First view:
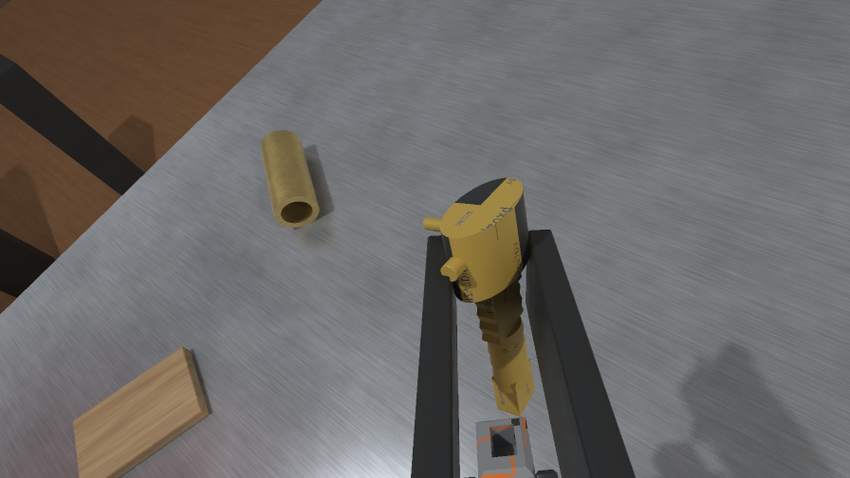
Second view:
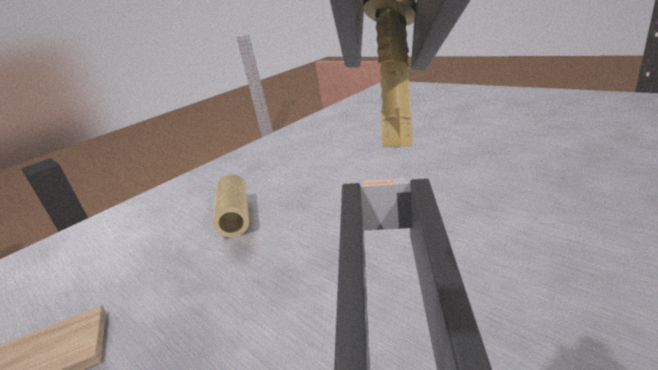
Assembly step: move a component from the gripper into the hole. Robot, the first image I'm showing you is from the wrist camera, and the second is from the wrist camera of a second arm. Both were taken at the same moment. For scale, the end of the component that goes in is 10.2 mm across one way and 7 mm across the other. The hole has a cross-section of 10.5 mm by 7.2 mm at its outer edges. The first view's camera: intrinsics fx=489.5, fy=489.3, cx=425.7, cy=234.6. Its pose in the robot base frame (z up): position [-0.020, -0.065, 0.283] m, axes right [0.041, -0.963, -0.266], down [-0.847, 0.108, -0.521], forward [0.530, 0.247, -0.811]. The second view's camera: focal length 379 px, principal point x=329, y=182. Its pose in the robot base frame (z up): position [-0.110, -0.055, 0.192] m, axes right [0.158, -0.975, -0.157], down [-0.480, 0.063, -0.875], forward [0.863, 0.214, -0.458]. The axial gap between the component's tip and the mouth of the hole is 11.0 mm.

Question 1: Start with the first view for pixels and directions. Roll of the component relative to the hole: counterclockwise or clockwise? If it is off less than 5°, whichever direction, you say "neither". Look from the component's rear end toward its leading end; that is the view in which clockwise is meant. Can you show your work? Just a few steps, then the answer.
Across its leading end, its midline runs from x=506, y=396 to x=527, y=404
Matched to the hole, that would run from x=505, y=401 to x=528, y=399
So it's rolled about 31° clockwise
Answer: Clockwise
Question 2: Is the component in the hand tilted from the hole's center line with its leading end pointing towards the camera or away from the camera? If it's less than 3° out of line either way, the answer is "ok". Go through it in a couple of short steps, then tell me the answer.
If it were straight, the component would be seen about 42° from end-on
It's seen about 41° from end-on
Its rear end leans 42 - 41 = 1° towards the camera, so its leading end points away from the camera
Answer: ok
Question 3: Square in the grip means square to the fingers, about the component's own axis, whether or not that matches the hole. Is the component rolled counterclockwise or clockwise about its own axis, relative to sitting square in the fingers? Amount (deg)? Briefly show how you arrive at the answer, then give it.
Across its leading end, its midline runs from x=506, y=396 to x=527, y=404
Square in the fingers, that would run from x=505, y=401 to x=528, y=399
So it's rolled about 31° clockwise
Answer: Clockwise, 31°
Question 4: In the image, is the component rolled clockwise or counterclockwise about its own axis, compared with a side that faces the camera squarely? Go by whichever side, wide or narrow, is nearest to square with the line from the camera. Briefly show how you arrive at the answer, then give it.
Across its leading end, its midline runs from x=506, y=396 to x=527, y=404
Square to the camera, that would run from x=505, y=401 to x=528, y=399
So it's rolled about 32° clockwise
Answer: Clockwise
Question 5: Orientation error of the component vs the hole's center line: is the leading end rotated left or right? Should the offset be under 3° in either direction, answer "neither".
neither
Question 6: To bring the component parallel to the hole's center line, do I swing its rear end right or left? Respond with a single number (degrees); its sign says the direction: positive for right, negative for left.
-1
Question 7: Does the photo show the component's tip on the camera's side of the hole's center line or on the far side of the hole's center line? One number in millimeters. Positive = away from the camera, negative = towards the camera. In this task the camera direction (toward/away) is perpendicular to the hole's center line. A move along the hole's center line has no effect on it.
3.8
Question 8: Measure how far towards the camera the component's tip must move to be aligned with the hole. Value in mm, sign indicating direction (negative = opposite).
3.8
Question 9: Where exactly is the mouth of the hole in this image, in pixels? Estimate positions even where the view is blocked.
x=502, y=440
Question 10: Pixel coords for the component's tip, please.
x=516, y=400
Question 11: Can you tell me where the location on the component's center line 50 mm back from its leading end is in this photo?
x=491, y=255
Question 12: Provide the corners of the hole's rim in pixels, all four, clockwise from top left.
x=489, y=426, x=513, y=424, x=517, y=454, x=491, y=457
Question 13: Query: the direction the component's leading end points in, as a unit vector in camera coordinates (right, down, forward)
[0.21, 0.85, 0.48]
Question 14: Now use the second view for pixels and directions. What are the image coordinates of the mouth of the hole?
x=384, y=178
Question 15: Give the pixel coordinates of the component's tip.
x=398, y=146
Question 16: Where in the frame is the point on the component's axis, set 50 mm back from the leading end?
x=390, y=4
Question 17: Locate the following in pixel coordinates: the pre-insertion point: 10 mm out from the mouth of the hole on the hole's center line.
x=382, y=149
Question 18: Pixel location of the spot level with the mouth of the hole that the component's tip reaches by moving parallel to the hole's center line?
x=400, y=177
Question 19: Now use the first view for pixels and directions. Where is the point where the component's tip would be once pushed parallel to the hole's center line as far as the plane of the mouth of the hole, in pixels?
x=521, y=426
